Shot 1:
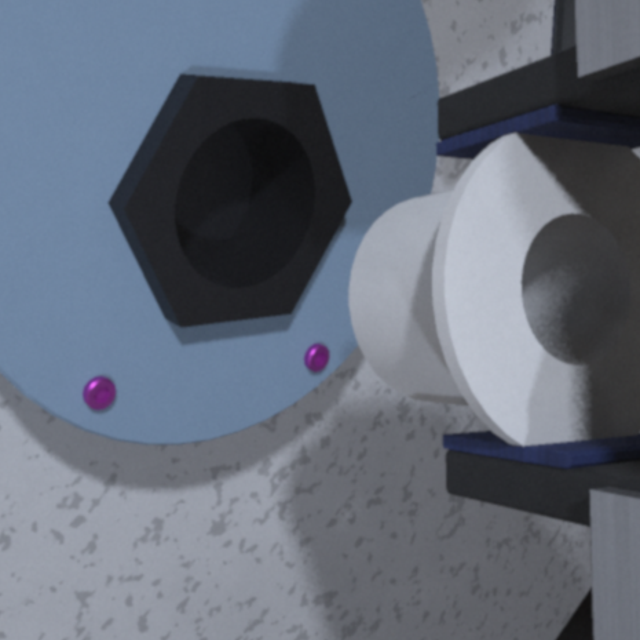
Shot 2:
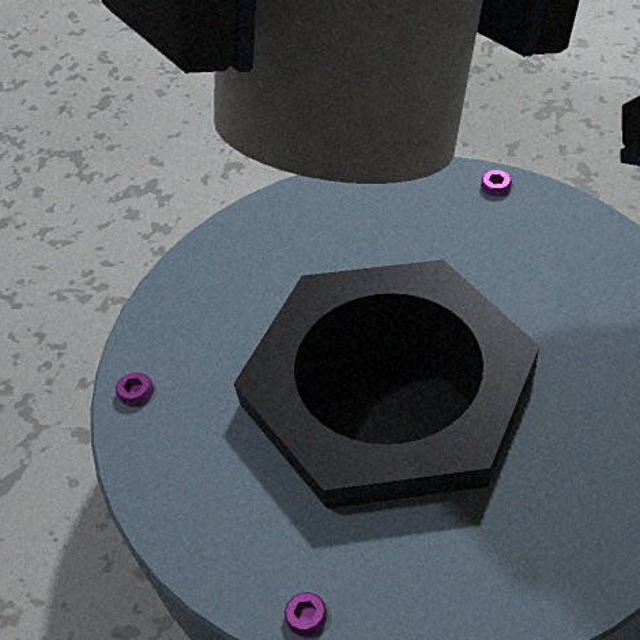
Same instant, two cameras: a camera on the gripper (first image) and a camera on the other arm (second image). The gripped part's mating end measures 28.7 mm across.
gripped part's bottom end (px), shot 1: (434, 299)
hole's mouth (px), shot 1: (248, 205)
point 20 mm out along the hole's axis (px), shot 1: (318, 227)
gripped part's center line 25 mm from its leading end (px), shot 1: (575, 289)
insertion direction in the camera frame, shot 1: [-0.57, -0.27, 0.78]
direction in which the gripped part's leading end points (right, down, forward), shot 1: [-0.45, 0.04, 0.89]
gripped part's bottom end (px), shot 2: (336, 131)
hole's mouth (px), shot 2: (388, 364)
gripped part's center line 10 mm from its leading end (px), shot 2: (345, 46)
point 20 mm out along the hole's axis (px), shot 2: (383, 281)
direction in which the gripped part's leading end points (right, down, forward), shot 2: [-0.16, 0.78, 0.60]
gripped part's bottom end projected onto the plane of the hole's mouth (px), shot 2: (361, 372)
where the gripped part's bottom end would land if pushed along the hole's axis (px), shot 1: (240, 229)
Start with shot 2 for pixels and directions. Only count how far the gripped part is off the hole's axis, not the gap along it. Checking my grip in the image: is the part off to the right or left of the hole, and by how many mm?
Left, 4.6 mm
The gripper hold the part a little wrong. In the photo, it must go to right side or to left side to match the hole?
Right side
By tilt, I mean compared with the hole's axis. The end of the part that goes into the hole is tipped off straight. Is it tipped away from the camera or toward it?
toward
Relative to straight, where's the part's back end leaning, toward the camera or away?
It's leaning away from the camera.
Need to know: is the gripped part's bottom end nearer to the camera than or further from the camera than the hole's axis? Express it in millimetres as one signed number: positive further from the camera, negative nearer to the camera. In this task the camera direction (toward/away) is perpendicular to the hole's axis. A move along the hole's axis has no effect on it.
-1.2
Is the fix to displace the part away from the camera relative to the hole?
Yes
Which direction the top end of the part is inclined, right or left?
It is inclined to the right.
